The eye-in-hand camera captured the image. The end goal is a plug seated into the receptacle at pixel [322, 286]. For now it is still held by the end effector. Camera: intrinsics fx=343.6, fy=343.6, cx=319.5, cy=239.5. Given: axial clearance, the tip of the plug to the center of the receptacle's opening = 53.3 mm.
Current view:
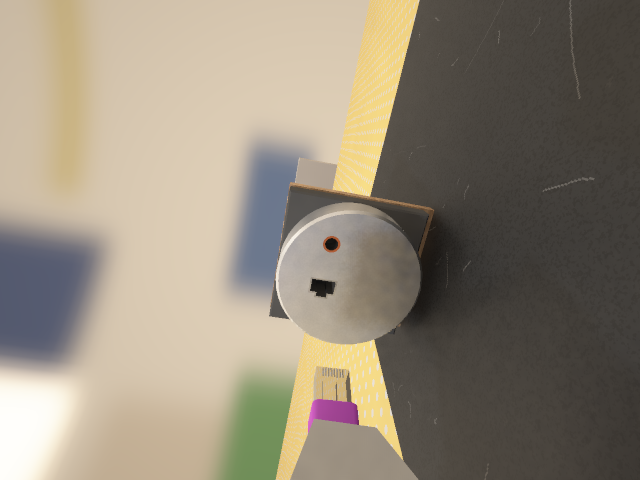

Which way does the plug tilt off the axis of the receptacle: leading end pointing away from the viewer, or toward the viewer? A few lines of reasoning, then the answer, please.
If it were straight, the plug would be seen about 40° from end-on
It's seen about 50° from end-on
Its rear end leans 50 - 40 = 10° away from the viewer, so its leading end points toward the viewer
Answer: toward
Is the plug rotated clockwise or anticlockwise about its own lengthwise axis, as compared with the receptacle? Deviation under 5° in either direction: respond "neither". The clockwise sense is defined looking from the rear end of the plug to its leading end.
neither
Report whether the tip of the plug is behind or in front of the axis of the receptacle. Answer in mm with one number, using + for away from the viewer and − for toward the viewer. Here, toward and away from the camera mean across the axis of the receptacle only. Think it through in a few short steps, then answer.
Leading end at (331,373), receptacle at (322,286)
Gap along the axis ≈ 53.3 mm
Pushed straight in, it lands at (325,301)
Its miss has a component of 14.7 px away from the viewer
Scale that way ≈ 1.8 px/mm
Offset = 14.7 / 1.8 = 8.2 mm
Answer: 8.2
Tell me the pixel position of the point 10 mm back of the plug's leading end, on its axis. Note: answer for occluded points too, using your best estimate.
(331,398)
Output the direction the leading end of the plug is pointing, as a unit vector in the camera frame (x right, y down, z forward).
[0.01, -0.49, 0.87]
